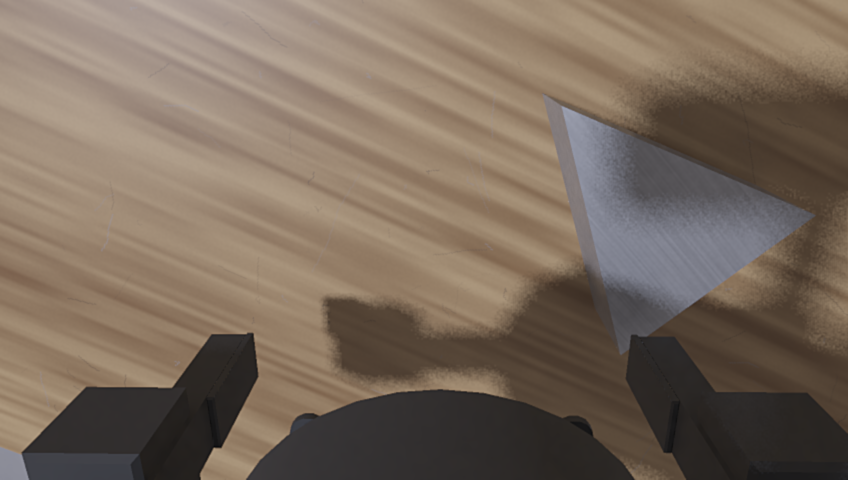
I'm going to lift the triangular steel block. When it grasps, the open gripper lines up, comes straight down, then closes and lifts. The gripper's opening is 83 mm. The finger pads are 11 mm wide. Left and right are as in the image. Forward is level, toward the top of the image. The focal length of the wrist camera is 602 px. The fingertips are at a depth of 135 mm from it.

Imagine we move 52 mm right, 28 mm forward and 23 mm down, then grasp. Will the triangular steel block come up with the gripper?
Yes
